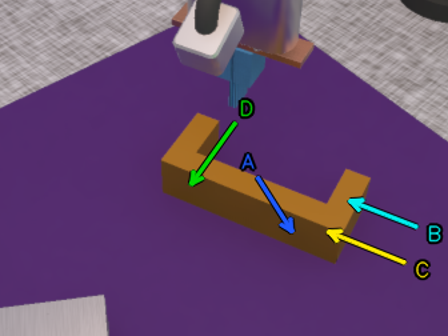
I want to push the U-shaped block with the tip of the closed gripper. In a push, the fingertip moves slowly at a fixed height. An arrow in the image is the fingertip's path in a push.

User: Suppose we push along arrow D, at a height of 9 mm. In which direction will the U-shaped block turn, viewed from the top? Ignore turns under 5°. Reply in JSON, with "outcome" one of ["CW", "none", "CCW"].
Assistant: {"outcome": "CCW"}

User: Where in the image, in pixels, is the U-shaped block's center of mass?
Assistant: [258, 193]

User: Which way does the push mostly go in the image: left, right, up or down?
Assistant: down

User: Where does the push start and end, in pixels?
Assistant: From [234, 123] to [191, 183]
